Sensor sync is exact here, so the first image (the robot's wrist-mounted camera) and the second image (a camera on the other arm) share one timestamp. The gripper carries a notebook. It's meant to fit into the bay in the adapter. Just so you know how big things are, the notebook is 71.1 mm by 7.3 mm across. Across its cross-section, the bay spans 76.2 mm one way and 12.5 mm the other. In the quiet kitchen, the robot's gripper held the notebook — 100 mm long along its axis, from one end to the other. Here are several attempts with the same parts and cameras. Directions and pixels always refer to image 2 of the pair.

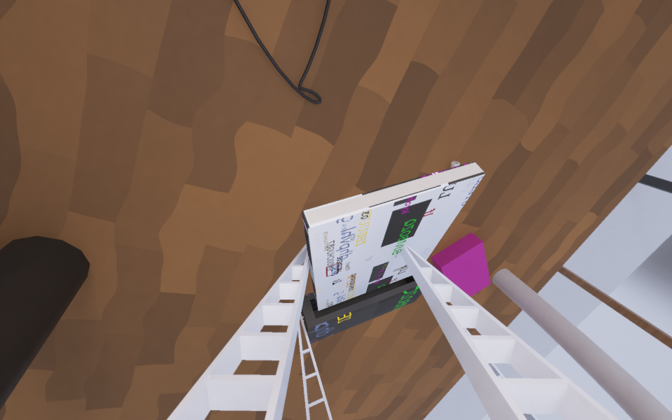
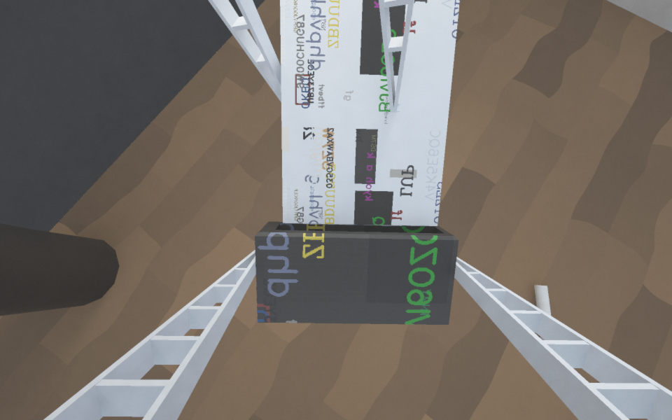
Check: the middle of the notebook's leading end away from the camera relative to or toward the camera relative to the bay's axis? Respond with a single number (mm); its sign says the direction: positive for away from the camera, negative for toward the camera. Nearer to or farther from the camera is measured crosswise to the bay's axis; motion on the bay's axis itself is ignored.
+0.9
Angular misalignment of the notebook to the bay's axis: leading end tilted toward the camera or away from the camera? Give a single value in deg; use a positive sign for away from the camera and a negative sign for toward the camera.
0
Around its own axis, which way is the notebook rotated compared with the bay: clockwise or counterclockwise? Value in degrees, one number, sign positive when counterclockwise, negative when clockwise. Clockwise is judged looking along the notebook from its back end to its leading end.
0

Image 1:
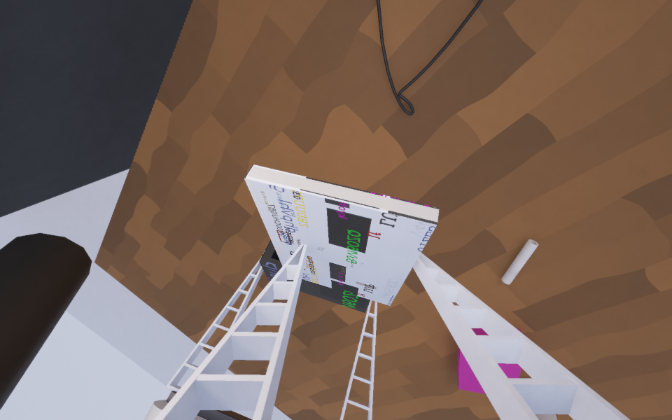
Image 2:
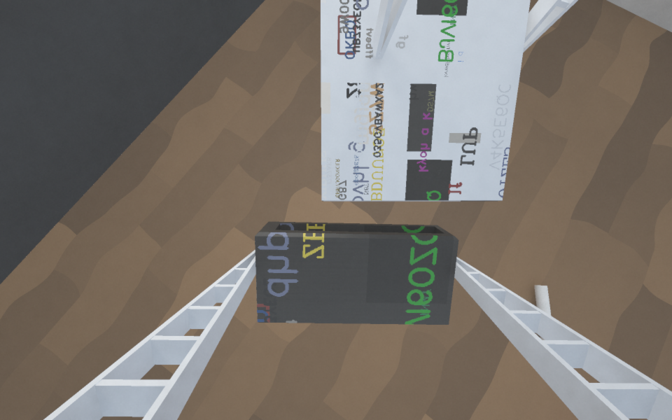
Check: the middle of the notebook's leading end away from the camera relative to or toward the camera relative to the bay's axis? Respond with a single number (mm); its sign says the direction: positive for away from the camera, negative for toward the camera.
-12.0
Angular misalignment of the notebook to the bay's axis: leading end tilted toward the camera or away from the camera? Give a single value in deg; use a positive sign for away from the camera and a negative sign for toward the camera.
+2
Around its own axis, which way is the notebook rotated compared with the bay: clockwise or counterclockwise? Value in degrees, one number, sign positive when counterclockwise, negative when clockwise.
+1
